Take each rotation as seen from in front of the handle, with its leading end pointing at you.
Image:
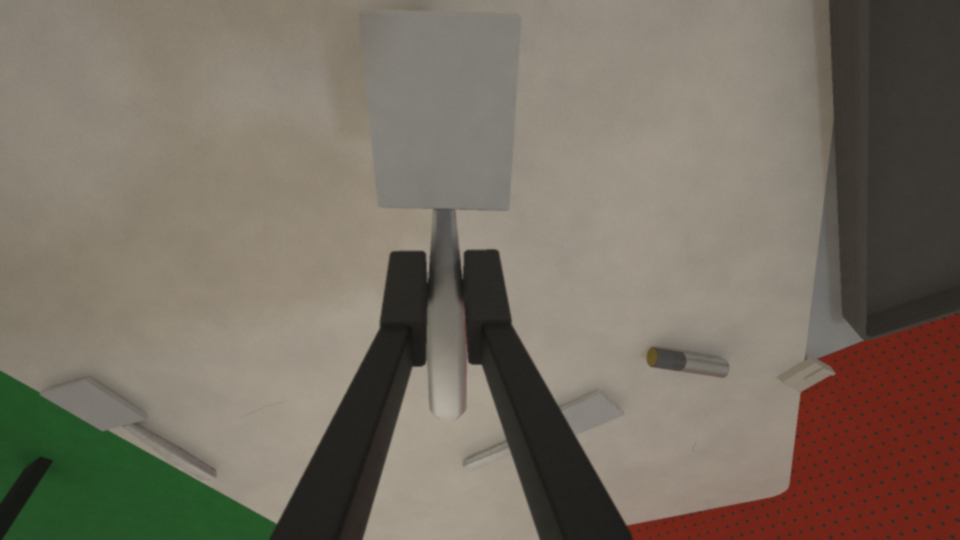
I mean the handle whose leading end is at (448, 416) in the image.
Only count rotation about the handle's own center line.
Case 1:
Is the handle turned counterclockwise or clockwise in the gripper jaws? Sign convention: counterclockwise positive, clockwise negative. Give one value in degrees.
5
